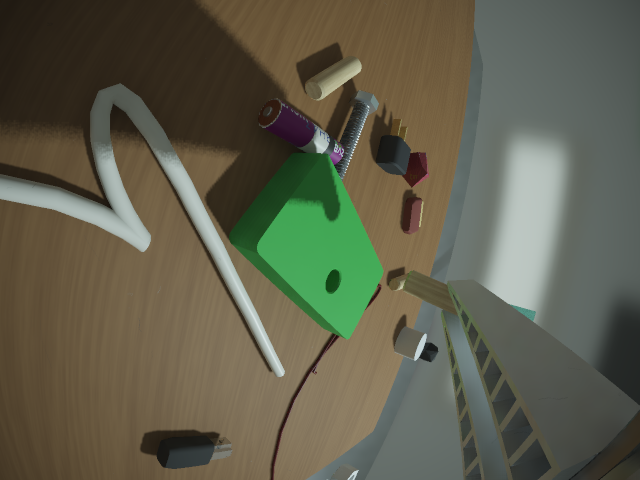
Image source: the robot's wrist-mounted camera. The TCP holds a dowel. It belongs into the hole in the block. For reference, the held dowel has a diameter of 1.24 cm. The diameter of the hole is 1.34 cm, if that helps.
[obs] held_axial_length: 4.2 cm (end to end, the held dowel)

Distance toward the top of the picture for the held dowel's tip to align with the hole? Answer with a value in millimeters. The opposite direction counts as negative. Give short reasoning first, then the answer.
Tip at (406, 279), hole at (333, 281)
Gap along the axis ≈ 36.2 mm
Pushed straight in, it lands at (349, 262)
Its miss has a component of 22.3 px toward the top of the picture
Scale that way ≈ 1.77 px/mm
Offset = 22.3 / 1.77 = 12.6 mm
Answer: -12.6

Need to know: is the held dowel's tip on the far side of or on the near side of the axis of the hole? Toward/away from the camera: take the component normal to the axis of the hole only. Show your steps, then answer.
Tip at (406, 279), hole at (333, 281)
Gap along the axis ≈ 36.2 mm
Pushed straight in, it lands at (349, 262)
Its miss has a component of 9.1 px to the far side
Scale that way ≈ 0.91 px/mm
Offset = 9.1 / 0.91 = 10.0 mm
Answer: Far side

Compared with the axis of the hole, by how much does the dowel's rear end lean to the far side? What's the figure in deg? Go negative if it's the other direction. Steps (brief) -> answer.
If it were straight, the dowel would be seen about 72° from end-on
It's seen about 85° from end-on
Its rear end leans 85 - 72 = 13° to the far side, so its tip points to the near side
Answer: 13

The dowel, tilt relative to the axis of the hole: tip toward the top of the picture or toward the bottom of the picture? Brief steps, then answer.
Tip at (406, 279)
20 mm back along its center line: (441, 295)
If it were straight, that would be at (442, 290)
The difference has a component of 4.7 px toward the bottom of the picture
At about 1.98 px/mm, that's 4.7 / 1.98 = 2.4 mm
Its rear end leans asin(2.4 / 20) = 7° that way, so its tip points toward the top of the picture
Answer: Up

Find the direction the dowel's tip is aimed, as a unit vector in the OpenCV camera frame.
[-0.85, -0.38, 0.37]
